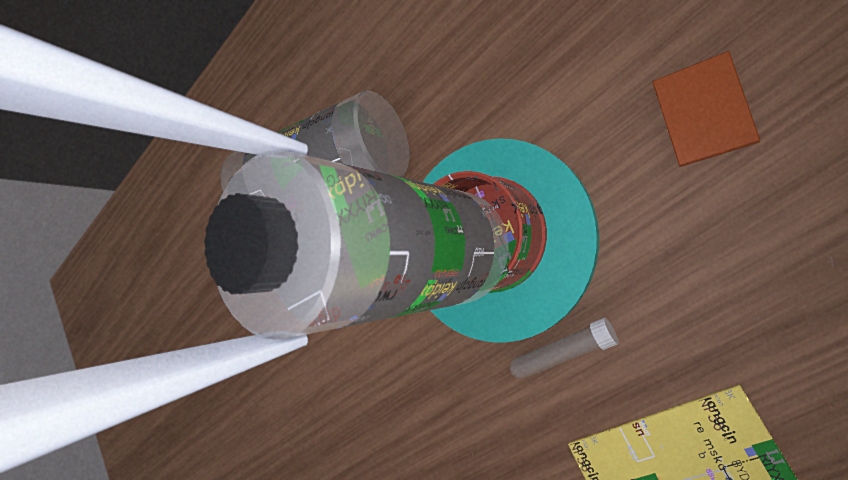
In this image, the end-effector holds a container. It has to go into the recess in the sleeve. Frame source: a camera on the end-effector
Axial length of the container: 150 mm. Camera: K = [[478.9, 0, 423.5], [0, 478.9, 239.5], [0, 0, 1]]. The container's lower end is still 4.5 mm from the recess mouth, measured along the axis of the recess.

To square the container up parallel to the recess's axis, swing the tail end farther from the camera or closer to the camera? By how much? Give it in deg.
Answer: Closer, 2 degrees
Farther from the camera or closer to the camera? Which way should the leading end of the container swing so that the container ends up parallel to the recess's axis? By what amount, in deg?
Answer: Farther, 2 degrees
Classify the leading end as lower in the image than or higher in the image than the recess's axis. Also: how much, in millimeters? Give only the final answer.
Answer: Lower, 9.1 mm
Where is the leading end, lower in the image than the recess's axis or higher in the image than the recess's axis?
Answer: Lower
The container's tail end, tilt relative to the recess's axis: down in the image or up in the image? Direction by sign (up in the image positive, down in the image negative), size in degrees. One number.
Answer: 0
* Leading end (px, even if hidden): [457, 247]
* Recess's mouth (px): [462, 232]
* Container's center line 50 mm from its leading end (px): [409, 246]
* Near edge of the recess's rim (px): [516, 234]
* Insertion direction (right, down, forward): [0.50, 0.02, 0.87]
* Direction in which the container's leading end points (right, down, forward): [0.54, 0.02, 0.84]
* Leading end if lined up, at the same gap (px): [459, 232]
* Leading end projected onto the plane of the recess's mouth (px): [460, 247]
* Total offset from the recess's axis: 9.2 mm
